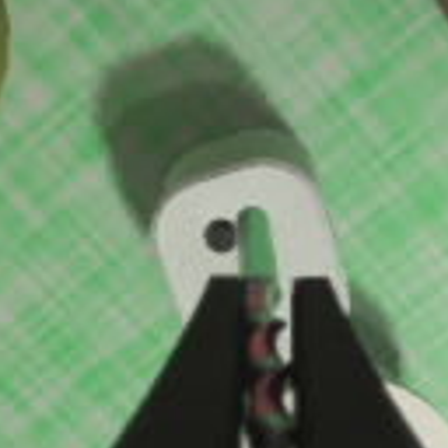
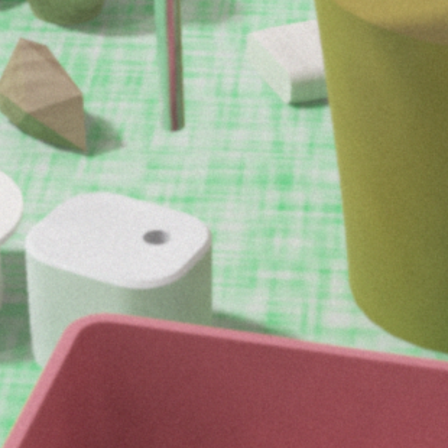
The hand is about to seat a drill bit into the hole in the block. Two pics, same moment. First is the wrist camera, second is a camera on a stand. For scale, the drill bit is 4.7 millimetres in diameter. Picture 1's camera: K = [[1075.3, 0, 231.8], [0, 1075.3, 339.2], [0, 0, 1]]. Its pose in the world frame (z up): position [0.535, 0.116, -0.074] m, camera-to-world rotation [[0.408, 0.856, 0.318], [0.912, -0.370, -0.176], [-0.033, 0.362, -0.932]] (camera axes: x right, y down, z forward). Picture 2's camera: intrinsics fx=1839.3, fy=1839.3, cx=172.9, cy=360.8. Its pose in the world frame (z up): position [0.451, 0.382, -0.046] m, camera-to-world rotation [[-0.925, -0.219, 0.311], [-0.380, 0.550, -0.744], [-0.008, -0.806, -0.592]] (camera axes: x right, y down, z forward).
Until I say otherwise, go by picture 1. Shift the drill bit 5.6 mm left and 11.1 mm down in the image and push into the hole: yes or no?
No. Tilt the drill bit's rear end 2 deg left, pivoting on its leading end. Then make that move, and slide it straight in.
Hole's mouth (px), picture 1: [221, 236]
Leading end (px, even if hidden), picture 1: [252, 222]
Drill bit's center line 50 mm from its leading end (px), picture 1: [267, 361]
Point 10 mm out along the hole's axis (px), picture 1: [218, 253]
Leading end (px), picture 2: [173, 127]
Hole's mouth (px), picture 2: [156, 237]
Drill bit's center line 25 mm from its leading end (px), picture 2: [167, 8]
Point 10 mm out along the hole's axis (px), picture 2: [156, 195]
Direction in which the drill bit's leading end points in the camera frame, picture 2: [0.04, 0.79, 0.62]
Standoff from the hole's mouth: 32.1 mm
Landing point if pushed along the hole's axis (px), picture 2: [174, 269]
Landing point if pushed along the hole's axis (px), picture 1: [255, 171]
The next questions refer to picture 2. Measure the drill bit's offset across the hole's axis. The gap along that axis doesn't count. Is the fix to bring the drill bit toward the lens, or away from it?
Away from the lens, 11.9 mm.
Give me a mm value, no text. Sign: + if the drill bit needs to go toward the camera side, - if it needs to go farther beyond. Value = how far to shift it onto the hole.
-11.9
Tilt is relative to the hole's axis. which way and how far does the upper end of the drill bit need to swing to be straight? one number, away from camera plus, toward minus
+2°
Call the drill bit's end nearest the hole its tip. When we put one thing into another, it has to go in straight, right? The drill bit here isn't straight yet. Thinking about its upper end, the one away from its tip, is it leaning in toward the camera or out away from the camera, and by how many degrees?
In toward the camera, 2 degrees.
